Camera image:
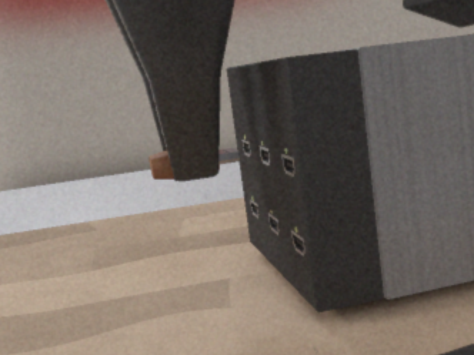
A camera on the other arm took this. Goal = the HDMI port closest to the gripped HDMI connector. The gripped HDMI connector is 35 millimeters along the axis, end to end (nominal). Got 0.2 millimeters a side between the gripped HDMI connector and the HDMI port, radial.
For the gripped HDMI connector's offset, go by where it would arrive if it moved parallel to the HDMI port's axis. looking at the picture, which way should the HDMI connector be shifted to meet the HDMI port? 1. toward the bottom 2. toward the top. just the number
1

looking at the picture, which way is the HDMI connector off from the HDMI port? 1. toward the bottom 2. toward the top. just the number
2
